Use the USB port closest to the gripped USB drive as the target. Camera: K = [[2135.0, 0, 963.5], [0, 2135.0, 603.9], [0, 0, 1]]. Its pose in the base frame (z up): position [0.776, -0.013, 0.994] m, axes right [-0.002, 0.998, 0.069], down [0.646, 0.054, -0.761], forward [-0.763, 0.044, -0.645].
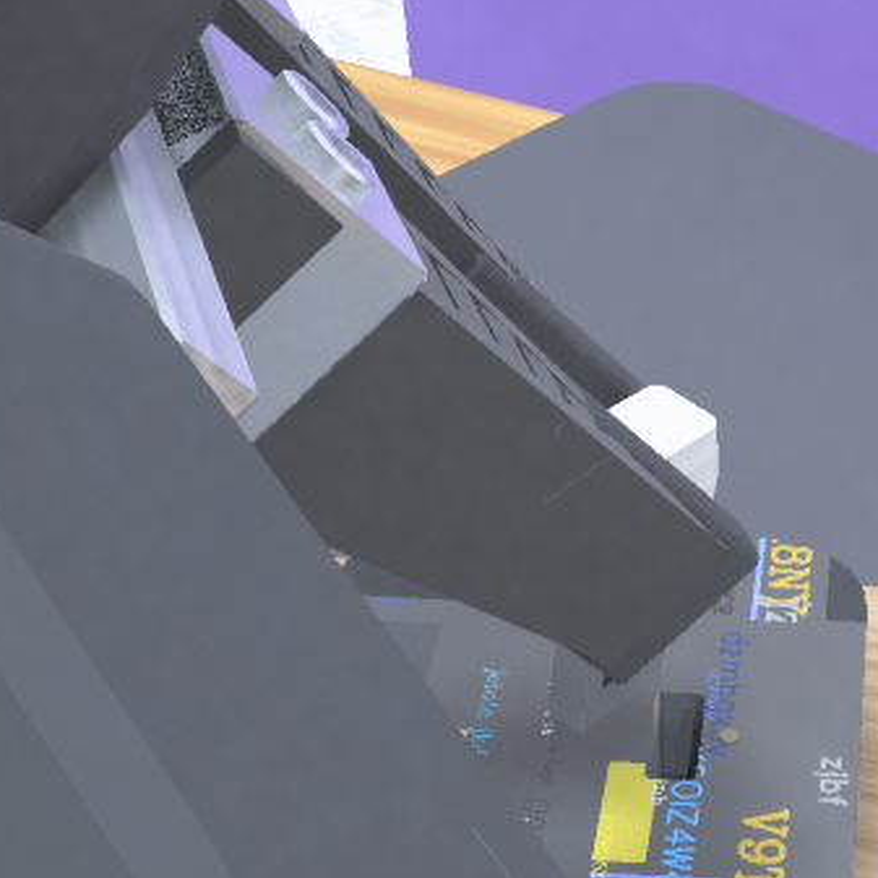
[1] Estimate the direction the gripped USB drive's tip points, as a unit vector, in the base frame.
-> [-0.01, -0.15, -0.99]
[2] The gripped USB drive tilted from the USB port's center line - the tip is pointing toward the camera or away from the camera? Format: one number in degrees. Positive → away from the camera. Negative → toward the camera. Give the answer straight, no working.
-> 2
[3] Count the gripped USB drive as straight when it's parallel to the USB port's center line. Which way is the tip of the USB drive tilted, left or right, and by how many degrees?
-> Left, 8 degrees
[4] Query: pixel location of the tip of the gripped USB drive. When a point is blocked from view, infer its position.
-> (604, 694)
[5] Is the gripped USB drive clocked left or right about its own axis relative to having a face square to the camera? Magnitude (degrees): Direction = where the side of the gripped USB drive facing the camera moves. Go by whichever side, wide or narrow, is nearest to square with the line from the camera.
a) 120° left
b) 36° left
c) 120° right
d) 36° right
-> b
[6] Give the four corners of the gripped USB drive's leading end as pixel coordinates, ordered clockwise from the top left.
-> (545, 711), (626, 654), (660, 677), (579, 736)
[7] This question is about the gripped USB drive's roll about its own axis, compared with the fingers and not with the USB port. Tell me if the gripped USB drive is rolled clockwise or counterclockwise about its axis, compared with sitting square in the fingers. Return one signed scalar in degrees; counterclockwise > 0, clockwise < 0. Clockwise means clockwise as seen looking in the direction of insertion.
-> 31
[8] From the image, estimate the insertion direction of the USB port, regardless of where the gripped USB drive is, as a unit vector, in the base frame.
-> [0.00, 0.00, -1.00]
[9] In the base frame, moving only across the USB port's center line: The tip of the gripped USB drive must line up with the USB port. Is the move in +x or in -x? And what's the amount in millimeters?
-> -x, 1 mm
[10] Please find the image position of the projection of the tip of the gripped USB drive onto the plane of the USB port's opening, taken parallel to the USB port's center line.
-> (606, 737)
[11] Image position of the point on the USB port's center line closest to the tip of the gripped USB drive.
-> (675, 692)
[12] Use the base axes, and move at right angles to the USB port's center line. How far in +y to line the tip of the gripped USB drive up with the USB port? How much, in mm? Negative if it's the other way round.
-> 7
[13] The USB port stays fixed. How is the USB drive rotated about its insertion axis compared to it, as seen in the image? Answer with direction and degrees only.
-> clockwise 34 degrees
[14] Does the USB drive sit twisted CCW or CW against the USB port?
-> It sits twisted 34° CW.
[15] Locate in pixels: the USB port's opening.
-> (676, 735)
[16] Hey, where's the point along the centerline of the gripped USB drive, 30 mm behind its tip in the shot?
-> (640, 458)
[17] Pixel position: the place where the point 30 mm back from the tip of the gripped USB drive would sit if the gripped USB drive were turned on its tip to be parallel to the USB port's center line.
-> (590, 450)
